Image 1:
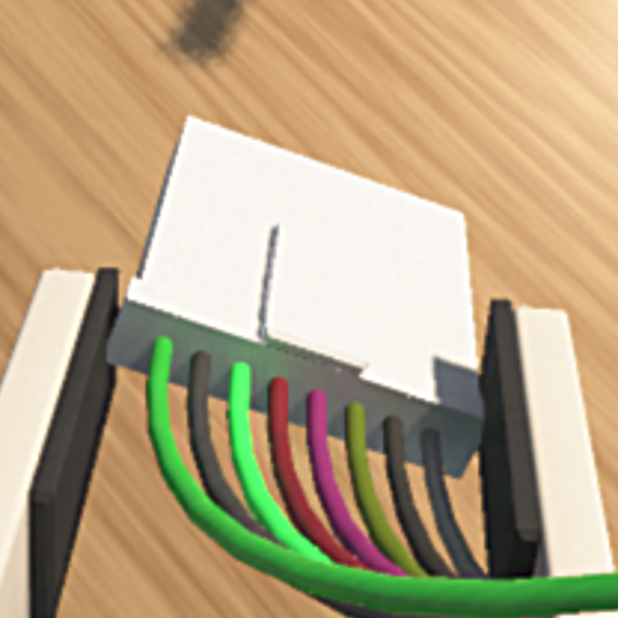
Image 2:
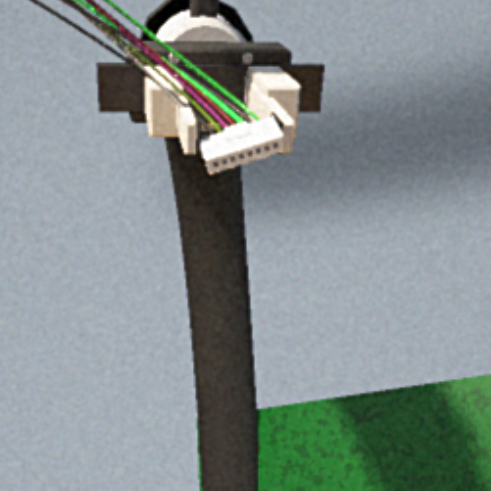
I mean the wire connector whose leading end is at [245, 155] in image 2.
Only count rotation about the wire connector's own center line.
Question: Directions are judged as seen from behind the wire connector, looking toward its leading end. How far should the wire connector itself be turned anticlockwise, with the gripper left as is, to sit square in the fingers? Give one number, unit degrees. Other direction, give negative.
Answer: 17
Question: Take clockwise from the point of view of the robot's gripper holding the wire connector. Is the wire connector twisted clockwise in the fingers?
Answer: yes
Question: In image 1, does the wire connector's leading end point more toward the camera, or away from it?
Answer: away
